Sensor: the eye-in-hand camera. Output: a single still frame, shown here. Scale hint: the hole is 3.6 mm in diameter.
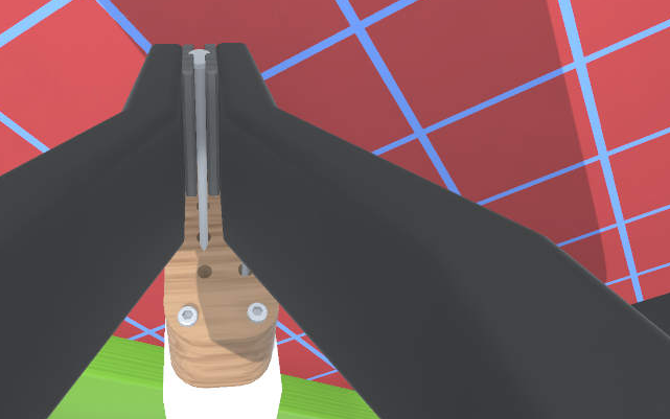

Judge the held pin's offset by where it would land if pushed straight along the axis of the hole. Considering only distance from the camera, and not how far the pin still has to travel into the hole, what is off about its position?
It is too close to the camera
